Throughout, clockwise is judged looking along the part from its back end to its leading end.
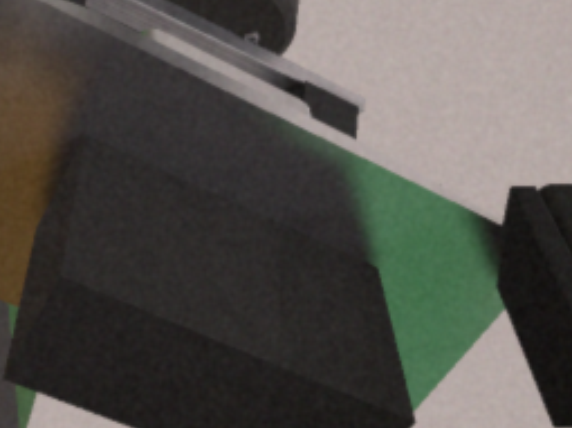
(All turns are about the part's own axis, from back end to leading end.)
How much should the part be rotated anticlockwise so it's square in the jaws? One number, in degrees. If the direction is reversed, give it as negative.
27.9
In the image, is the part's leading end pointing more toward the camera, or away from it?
Away
